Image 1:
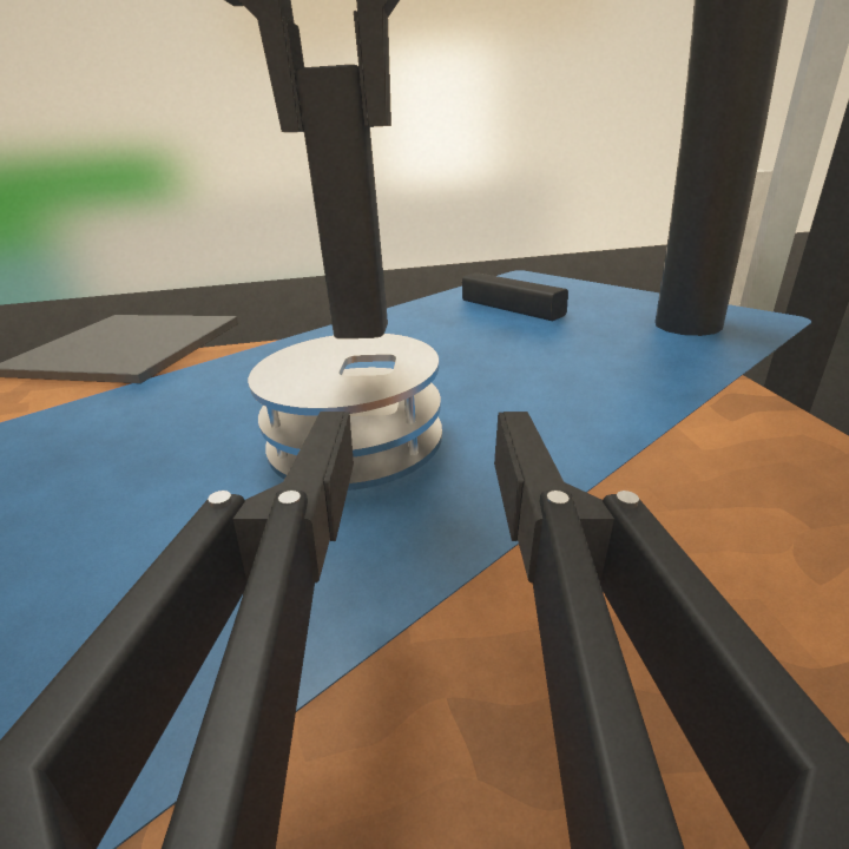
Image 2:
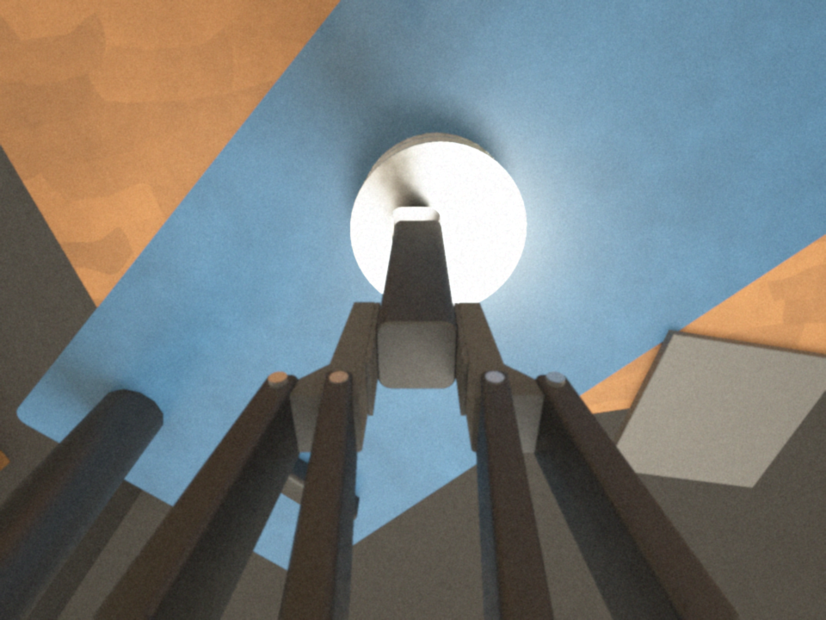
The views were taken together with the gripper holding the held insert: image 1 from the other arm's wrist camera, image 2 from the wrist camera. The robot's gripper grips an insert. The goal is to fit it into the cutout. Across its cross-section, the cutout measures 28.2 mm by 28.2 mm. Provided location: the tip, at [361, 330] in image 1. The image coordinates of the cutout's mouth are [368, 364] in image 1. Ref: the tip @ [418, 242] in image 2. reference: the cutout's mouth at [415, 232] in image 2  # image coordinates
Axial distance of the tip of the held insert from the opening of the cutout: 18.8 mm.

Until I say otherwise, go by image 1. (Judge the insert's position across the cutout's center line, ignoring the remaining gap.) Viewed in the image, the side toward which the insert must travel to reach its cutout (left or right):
Right
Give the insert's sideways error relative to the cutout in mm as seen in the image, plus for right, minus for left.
-1.2 mm
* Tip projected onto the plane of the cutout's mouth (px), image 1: [365, 365]
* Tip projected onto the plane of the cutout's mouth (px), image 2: [418, 231]
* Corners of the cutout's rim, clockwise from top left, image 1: [346, 355], [397, 353], [392, 374], [336, 376]
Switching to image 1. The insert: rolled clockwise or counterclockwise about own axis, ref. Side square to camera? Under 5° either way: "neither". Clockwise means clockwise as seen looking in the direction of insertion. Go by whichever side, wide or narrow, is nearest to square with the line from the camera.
Clockwise
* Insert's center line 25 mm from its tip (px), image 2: [417, 259]
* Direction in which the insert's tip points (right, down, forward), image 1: [0.05, 0.87, 0.49]
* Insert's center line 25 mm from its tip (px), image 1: [355, 280]
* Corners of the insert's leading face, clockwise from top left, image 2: [395, 220], [441, 220], [440, 263], [396, 263]
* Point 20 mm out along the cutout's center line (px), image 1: [363, 328]
